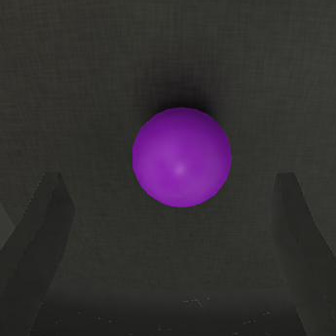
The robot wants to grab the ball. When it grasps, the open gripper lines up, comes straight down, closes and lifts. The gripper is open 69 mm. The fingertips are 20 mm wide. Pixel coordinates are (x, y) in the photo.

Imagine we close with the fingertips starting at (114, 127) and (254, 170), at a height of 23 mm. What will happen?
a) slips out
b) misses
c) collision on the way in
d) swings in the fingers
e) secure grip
e
